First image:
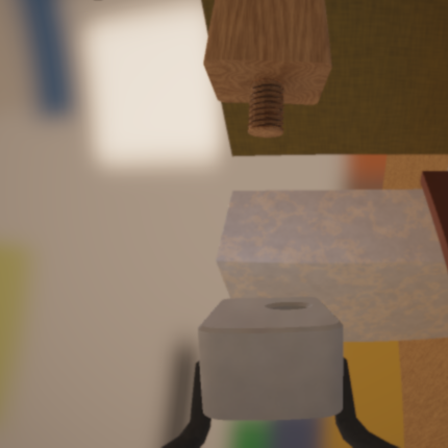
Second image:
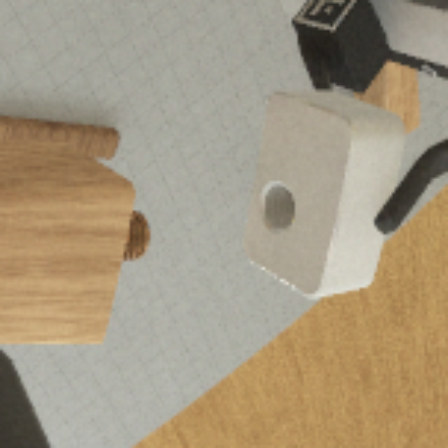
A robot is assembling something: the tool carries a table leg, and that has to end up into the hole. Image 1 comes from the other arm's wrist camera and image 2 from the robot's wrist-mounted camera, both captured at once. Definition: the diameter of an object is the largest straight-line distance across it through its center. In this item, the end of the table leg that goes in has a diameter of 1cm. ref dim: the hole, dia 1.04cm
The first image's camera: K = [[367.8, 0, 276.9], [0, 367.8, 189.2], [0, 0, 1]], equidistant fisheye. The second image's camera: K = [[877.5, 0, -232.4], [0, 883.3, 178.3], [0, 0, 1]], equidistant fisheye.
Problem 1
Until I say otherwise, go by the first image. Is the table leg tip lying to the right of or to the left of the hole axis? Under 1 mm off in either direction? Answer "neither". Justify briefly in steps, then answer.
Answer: Tip at (265, 133), hole at (288, 305)
Gap along the axis ≈ 45.8 mm
Pushed straight in, it lands at (269, 305)
Its miss has a component of 19.3 px to the left
Scale that way ≈ 3.87 px/mm
Offset = 19.3 / 3.87 = 5.0 mm
Answer: left

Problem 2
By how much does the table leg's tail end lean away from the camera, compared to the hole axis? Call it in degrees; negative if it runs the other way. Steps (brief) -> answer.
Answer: If it were straight, the table leg would be seen about 107° from end-on
It's seen about 104° from end-on
Its tail end leans 107 - 104 = 3° nearer to the camera, so its tip points further from the camera
Answer: -3

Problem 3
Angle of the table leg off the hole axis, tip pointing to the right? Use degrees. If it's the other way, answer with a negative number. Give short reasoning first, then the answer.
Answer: Tip at (265, 133)
30 mm back along its center line: (269, 36)
If it were straight, that would be at (264, 38)
The difference has a component of 5.0 px to the right
At about 3.38 px/mm, that's 5.0 / 3.38 = 1.5 mm
Its tail end leans asin(1.5 / 30) = 3° that way, so its tip points to the left
Answer: -3

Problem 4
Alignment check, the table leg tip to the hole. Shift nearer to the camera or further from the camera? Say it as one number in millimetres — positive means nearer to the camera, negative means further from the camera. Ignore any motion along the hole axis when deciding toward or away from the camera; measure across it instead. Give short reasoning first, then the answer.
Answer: The first image: tip at (265, 133), hole at (288, 305)
The second image: tip at (137, 235), hole at (276, 207)
Let g be the gap along the axis, d the offset away from the first image's camera, and s the offset to the right in the first image
s ≈ -5.0 mm
In the first image it looks 45.2 mm out along the axis: 0.99 g + 0.17 d = 45.2
In the second image it looks 2.4 mm across the axis (down is positive): 0.9 d - 0.44 s = 2.4
Solving: g = 45.6 mm, d = 0.2 mm
Answer: 0.2

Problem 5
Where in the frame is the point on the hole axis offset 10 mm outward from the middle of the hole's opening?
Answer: (287, 267)

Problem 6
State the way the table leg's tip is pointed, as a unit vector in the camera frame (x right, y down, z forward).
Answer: [-0.03, 0.99, -0.10]

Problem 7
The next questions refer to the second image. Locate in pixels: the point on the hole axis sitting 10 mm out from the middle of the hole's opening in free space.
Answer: (247, 210)

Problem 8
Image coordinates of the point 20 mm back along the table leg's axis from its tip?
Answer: (53, 237)

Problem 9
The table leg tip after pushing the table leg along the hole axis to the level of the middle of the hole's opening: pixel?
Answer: (290, 216)

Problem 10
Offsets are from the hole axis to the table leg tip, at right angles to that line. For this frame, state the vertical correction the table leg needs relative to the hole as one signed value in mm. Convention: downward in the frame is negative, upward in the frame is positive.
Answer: +2.4 mm

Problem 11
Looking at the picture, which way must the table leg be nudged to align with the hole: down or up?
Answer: Up
